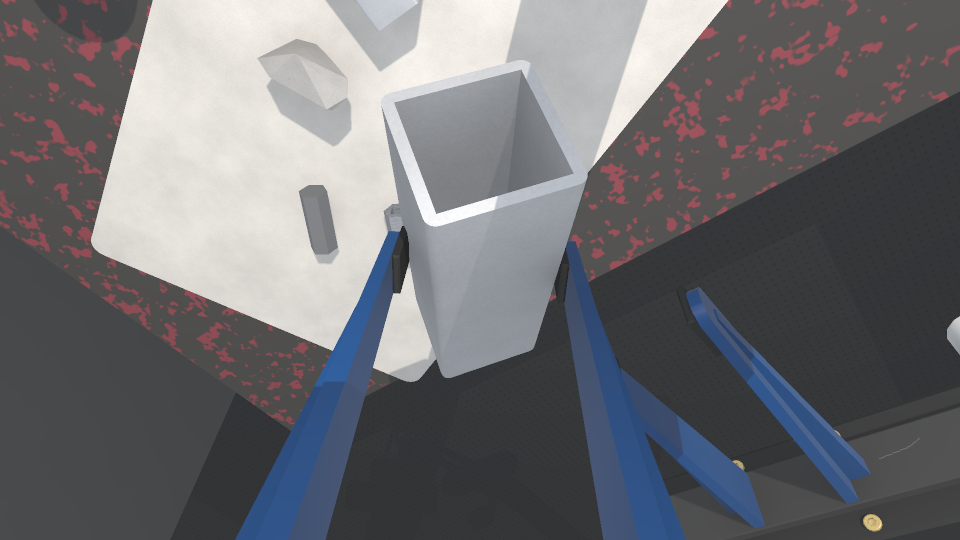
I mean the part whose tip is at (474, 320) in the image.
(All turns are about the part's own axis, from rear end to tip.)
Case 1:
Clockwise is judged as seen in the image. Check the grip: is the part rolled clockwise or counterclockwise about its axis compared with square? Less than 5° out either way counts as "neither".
Counterclockwise

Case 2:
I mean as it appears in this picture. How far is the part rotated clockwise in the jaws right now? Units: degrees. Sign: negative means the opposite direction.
-22.4
